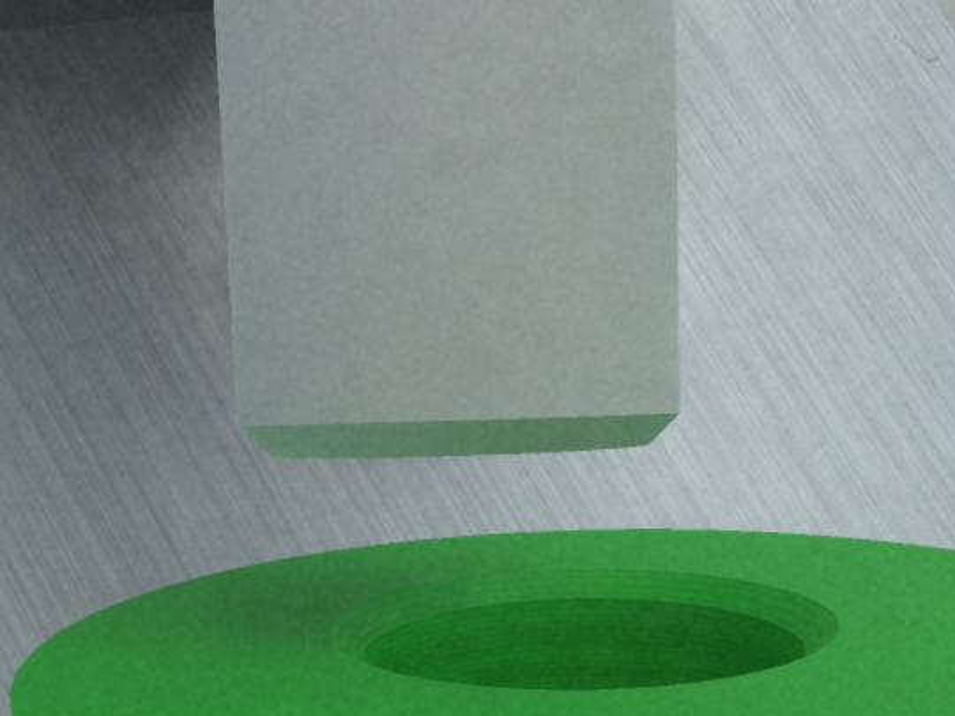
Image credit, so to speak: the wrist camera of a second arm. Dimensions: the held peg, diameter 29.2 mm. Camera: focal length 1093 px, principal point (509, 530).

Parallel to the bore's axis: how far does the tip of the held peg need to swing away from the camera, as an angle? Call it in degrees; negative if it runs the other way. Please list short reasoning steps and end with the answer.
If it were straight, the held peg would be seen about 86° from end-on
It's seen about 88° from end-on
Its tail end leans 88 - 86 = 2° away from the camera, so its tip points towards the camera
=> 2

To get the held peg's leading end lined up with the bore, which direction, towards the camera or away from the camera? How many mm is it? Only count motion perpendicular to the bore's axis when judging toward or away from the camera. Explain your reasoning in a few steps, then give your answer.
Tip at (461, 448), bore at (580, 616)
Gap along the axis ≈ 11.6 mm
Pushed straight in, it lands at (467, 616)
Its miss has a component of 2.4 px away from the camera
Scale that way ≈ 3.36 px/mm
Offset = 2.4 / 3.36 = 0.7 mm
=> Towards, 0.7 mm

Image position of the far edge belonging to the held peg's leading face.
(469, 443)

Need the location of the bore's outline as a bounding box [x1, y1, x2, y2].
[361, 574, 807, 678]

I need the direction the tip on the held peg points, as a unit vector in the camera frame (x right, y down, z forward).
[0.03, 0.99, 0.11]

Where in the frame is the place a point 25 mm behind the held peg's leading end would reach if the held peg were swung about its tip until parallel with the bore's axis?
(447, 57)
